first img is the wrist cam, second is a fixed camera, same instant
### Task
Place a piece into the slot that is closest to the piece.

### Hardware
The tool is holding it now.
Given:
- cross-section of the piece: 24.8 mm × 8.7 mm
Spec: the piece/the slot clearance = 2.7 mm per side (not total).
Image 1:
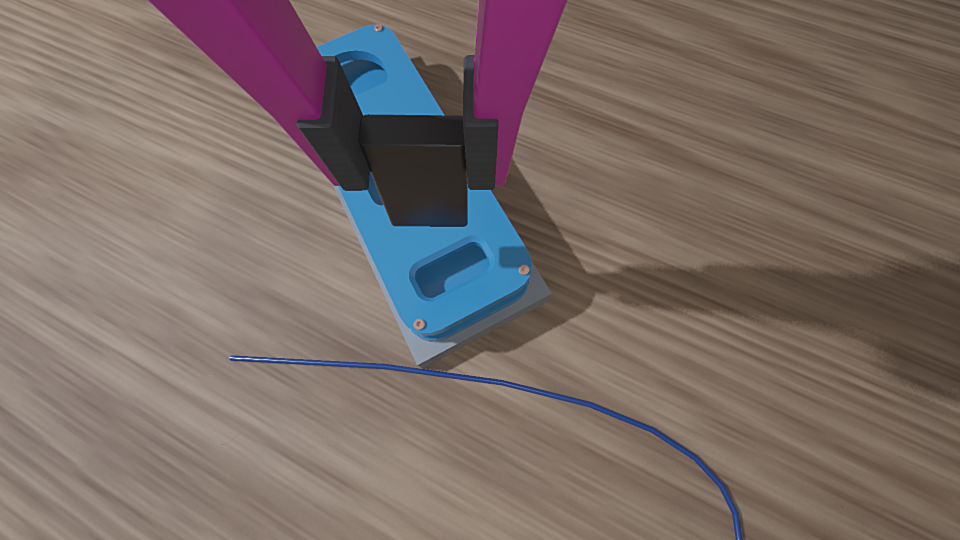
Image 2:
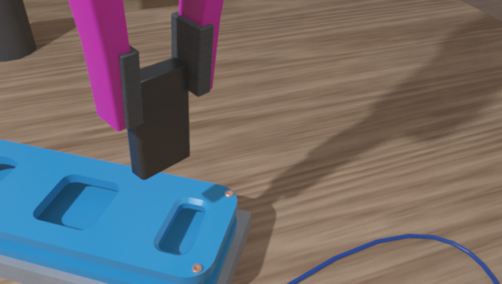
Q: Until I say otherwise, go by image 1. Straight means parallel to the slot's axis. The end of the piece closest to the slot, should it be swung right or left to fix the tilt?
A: It should be swung right.
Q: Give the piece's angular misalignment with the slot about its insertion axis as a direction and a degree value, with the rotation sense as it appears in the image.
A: clockwise 28 deg
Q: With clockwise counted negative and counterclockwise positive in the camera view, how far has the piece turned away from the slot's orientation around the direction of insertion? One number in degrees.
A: -28°
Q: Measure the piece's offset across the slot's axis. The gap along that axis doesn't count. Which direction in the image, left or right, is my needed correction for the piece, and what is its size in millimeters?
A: Right, 1 mm
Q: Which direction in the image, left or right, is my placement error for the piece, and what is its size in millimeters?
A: Left, 1 mm
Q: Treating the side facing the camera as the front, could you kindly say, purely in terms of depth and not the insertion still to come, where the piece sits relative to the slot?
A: Behind it
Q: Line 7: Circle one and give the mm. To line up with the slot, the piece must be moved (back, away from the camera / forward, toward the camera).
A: Forward, toward the camera, 6 mm
